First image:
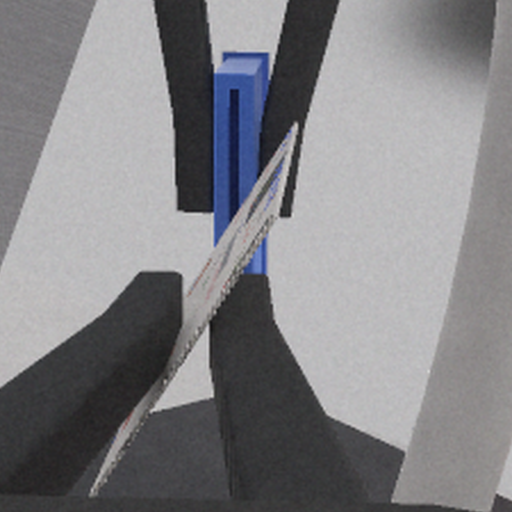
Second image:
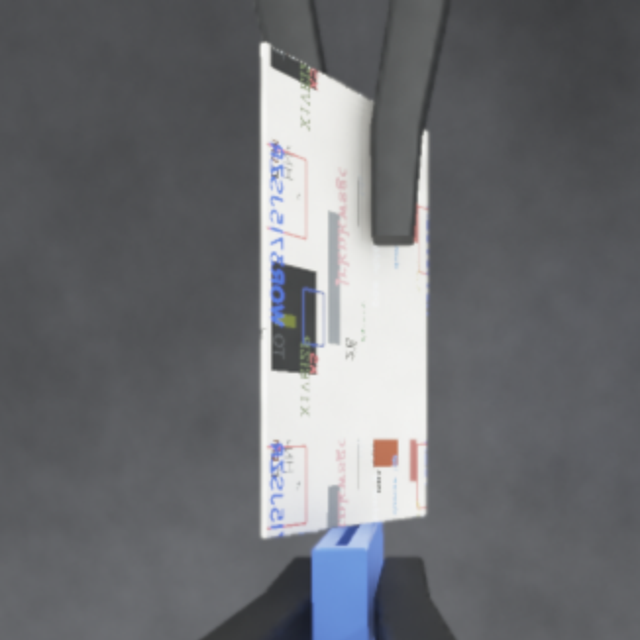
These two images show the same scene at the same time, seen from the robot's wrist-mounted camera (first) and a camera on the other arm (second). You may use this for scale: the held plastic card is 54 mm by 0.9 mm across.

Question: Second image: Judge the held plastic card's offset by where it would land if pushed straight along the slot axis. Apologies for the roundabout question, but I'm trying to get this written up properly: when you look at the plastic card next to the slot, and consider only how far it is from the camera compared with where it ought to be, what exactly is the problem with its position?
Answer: It's too far from the camera
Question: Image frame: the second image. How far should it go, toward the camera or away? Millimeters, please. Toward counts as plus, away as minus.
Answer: +2.6 mm
